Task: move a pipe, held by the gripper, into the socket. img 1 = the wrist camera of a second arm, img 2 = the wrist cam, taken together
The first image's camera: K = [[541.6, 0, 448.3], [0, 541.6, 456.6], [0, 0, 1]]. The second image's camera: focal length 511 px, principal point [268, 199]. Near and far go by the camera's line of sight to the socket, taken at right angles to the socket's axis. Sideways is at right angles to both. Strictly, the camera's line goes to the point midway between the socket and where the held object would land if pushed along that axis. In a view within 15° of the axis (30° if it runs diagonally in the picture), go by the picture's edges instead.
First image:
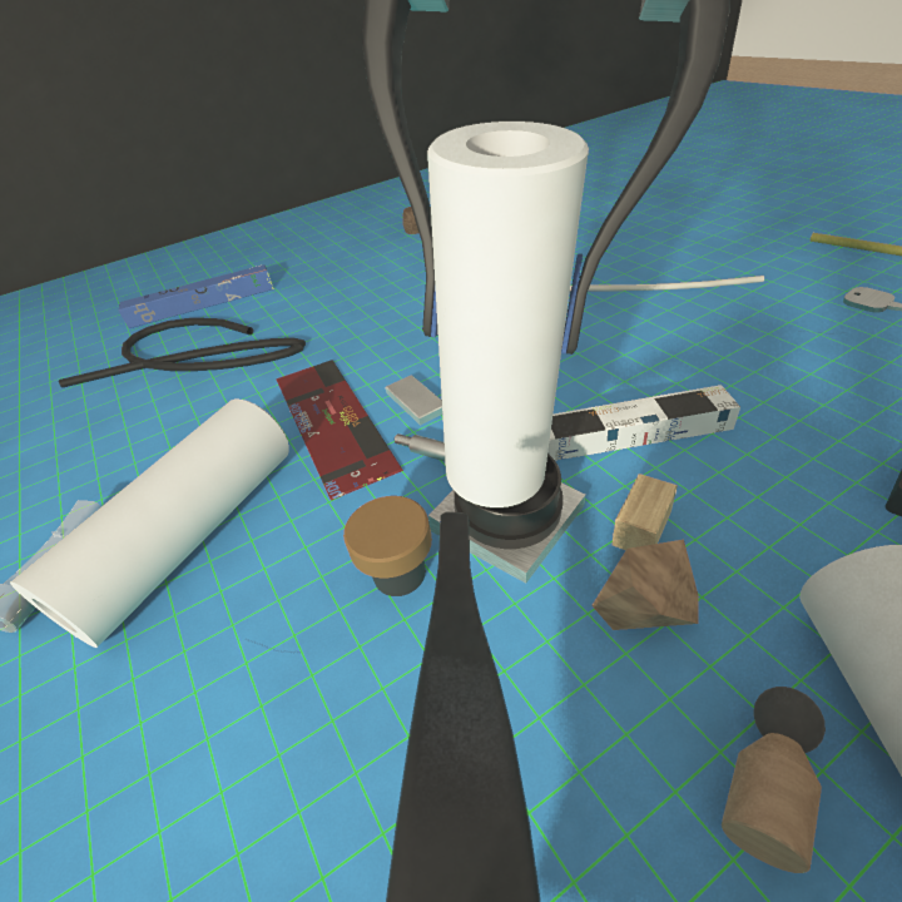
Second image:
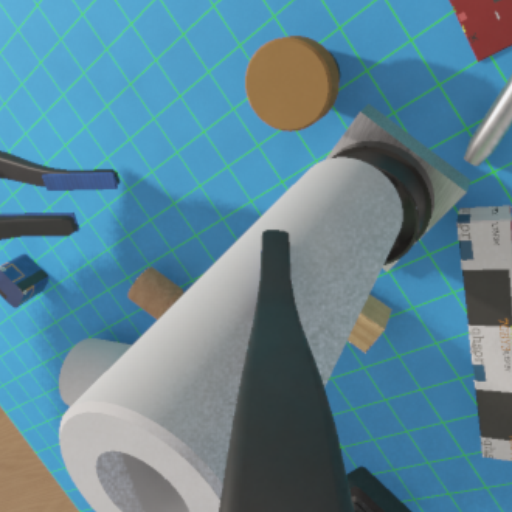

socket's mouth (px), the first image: [509, 474]
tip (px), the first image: [495, 469]
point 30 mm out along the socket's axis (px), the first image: [512, 419]
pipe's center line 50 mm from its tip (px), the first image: [499, 365]
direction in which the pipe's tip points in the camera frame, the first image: [0.04, 0.70, 0.71]
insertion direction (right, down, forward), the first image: [0.04, 0.70, 0.71]
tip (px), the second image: [347, 209]
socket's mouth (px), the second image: [360, 217]
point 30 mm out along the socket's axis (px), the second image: [334, 257]
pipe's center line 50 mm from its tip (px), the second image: [292, 286]
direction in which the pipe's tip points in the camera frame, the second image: [0.43, -0.41, 0.81]
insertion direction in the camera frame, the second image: [0.43, -0.40, 0.81]
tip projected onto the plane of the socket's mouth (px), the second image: [352, 201]
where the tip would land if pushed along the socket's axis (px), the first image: [494, 480]

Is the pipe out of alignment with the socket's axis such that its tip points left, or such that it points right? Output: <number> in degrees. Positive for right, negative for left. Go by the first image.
-1

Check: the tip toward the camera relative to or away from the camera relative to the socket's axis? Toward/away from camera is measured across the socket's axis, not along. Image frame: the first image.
toward

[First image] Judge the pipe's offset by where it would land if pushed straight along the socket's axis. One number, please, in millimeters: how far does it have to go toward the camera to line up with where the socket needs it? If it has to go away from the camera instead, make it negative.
-3.4 mm
